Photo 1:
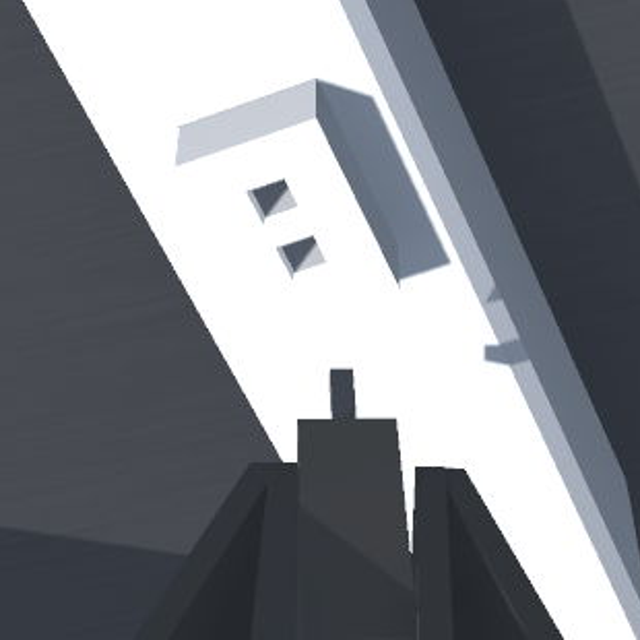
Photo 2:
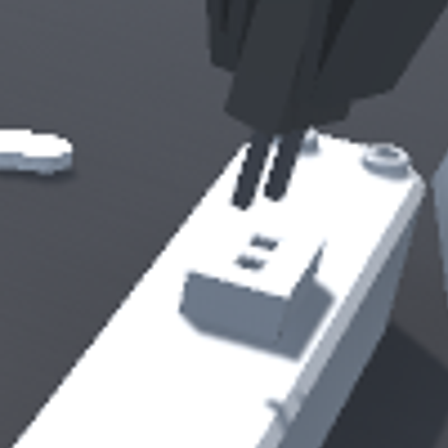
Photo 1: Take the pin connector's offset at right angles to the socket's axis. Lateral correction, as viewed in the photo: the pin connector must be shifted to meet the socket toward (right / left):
Left
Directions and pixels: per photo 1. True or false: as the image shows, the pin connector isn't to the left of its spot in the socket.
True
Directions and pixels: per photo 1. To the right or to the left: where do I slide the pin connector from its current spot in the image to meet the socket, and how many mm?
To the left, 3.5 mm
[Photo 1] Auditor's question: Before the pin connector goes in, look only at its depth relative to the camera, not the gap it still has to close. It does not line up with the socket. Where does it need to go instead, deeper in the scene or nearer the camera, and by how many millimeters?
Nearer the camera, 7.8 mm
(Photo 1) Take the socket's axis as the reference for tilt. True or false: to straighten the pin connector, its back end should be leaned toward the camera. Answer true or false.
false
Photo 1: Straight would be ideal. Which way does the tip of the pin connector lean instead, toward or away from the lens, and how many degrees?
Away from the lens, 6°
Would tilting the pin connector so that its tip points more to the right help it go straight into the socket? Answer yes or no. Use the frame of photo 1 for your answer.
yes
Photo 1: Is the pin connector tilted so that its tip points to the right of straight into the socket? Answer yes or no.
no
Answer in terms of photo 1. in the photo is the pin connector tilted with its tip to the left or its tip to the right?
left
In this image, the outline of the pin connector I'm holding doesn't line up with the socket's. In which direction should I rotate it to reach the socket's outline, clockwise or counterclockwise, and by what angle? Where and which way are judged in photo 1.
Counterclockwise, 23°.
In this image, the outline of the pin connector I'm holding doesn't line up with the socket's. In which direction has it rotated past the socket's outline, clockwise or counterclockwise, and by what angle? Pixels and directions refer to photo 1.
Clockwise, 23°.
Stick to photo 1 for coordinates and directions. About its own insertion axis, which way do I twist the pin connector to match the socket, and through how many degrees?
Counterclockwise, through 23 degrees.
